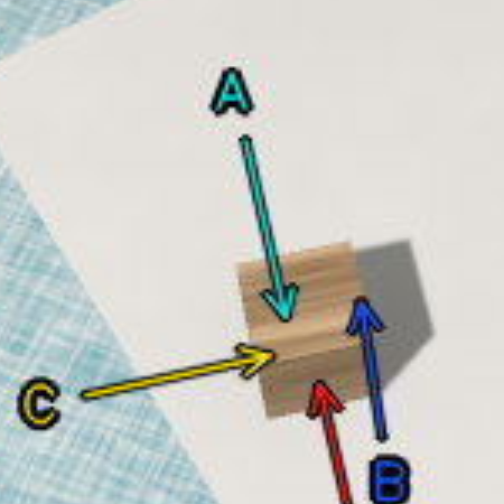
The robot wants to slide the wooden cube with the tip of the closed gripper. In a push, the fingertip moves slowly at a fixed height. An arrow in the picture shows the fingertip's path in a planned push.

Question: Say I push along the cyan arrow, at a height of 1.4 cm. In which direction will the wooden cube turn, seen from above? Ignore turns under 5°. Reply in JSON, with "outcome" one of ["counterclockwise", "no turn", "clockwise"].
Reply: {"outcome": "counterclockwise"}
